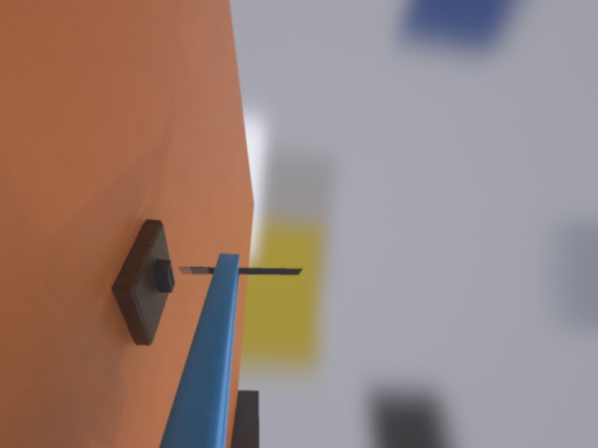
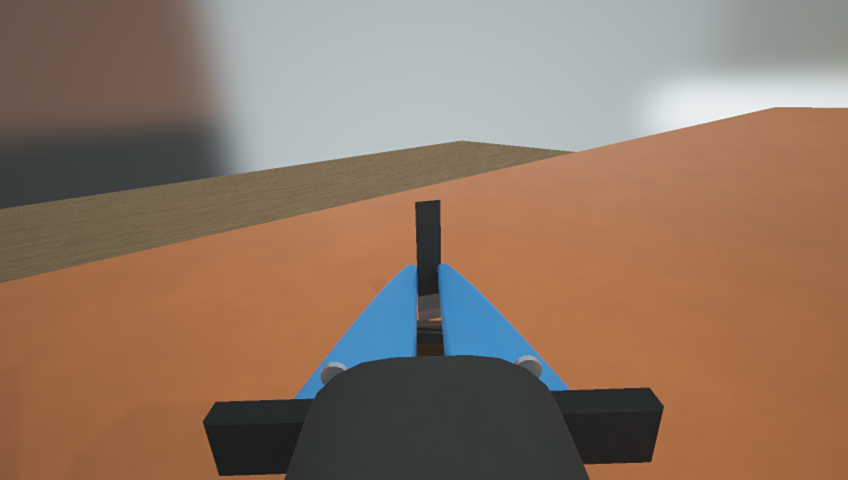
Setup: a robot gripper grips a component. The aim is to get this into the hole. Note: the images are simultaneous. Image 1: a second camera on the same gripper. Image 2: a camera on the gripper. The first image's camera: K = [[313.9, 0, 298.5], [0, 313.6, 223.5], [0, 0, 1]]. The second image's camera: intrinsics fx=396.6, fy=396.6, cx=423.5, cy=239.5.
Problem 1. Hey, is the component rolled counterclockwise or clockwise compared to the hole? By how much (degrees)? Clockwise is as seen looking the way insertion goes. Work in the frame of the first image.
24 degrees counterclockwise
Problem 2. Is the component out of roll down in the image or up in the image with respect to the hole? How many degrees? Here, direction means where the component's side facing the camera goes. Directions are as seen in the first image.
24 degrees down
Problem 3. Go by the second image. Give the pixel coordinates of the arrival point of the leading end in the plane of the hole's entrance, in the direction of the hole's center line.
(430, 324)
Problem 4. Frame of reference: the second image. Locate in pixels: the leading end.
(430, 319)
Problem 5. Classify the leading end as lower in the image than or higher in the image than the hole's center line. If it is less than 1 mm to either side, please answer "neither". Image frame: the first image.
higher
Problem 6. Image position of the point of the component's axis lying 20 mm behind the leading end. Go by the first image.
(235, 271)
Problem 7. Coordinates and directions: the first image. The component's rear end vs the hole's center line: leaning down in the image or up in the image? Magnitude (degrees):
3 degrees up
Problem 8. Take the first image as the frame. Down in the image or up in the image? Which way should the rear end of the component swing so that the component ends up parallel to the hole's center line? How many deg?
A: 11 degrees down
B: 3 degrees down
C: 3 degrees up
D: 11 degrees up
B
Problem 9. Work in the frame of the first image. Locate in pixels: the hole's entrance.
(171, 277)
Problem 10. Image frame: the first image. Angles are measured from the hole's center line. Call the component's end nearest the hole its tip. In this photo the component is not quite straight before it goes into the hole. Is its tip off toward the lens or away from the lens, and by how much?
Toward the lens, 3°
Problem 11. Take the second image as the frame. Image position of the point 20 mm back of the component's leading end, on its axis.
(429, 269)
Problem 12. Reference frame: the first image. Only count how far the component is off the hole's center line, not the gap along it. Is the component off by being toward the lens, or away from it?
Away from the lens, 1.8 mm.
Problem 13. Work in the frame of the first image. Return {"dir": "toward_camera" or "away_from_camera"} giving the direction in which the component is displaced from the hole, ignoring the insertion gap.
{"dir": "away_from_camera"}
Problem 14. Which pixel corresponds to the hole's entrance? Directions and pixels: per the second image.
(430, 328)
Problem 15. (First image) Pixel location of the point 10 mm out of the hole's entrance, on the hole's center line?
(200, 278)
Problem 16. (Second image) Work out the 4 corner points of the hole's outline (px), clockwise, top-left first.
(416, 327), (444, 327), (444, 330), (416, 329)
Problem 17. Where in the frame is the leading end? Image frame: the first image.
(180, 270)
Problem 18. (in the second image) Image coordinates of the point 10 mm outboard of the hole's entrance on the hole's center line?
(429, 305)
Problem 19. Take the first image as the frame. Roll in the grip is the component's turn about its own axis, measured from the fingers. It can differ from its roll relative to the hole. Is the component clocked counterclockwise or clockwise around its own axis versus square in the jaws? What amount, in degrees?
19 degrees counterclockwise
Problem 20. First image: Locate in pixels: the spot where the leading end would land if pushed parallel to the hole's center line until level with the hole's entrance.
(174, 269)
